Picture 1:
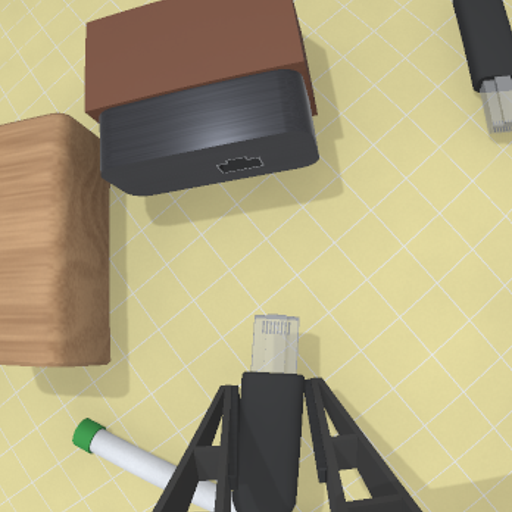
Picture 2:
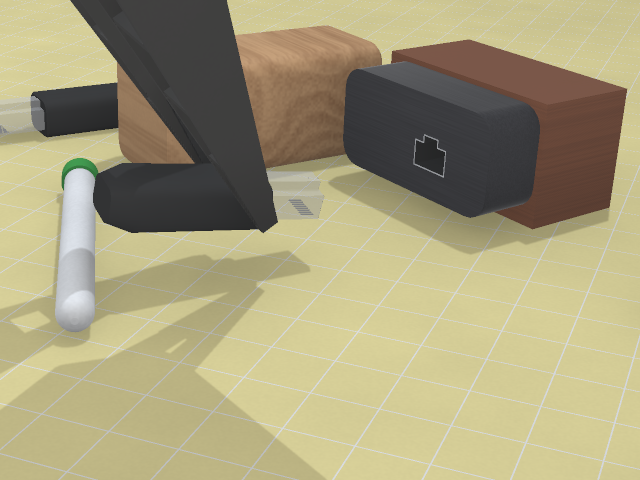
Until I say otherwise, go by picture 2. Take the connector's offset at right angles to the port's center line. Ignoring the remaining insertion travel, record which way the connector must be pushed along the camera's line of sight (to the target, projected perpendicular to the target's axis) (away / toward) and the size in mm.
Away, 3.9 mm
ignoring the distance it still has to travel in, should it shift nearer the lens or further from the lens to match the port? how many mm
further from the lens, 3.9 mm
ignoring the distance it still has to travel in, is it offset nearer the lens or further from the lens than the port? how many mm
nearer the lens, 3.9 mm
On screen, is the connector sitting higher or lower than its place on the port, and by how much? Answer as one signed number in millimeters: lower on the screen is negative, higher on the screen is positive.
-2.9 mm
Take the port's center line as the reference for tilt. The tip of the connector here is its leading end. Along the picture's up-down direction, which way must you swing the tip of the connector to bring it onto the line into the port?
Upward
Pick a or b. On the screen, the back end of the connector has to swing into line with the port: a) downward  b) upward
a
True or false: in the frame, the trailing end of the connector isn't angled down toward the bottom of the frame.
True
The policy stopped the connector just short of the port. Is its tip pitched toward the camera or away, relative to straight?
Its tip is pitched toward the camera.
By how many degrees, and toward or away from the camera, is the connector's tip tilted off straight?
5 degrees, toward the camera.
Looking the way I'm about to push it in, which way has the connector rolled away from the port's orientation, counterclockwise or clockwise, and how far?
Clockwise, 11°.
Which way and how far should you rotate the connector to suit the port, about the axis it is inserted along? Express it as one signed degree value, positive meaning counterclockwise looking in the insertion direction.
+11°
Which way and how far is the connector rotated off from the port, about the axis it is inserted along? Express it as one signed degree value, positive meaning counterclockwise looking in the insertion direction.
-11°
